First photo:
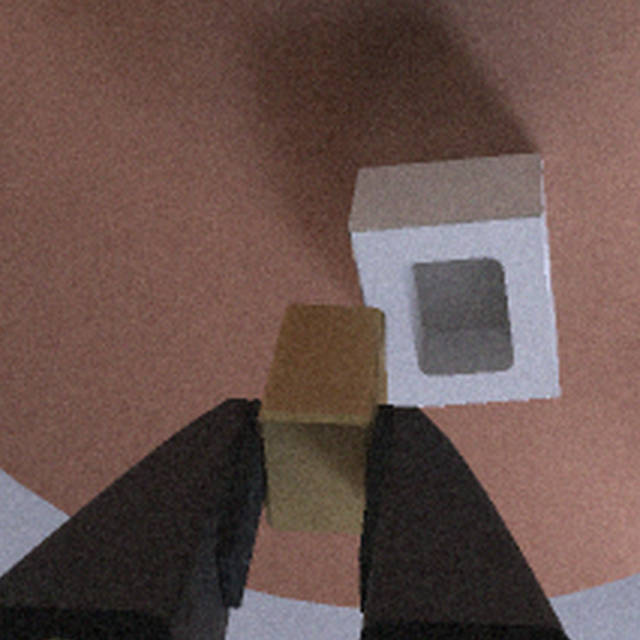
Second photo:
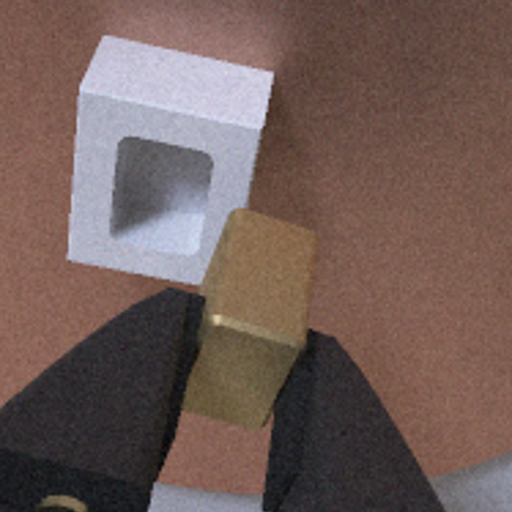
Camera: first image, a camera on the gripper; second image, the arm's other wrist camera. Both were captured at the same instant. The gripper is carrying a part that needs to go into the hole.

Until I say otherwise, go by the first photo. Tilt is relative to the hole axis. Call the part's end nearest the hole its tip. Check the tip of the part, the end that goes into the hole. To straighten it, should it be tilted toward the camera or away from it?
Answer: Toward the camera

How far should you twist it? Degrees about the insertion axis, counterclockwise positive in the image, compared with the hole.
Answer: +9

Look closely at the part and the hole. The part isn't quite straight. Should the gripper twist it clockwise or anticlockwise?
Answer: anticlockwise

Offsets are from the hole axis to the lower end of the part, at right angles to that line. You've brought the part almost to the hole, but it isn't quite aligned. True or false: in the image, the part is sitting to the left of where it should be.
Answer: True

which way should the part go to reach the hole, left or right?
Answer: right

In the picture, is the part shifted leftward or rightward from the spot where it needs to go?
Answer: It's shifted leftward.

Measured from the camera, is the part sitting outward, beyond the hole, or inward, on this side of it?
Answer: Outward

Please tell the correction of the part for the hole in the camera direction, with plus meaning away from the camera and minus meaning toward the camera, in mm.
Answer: -2.7 mm
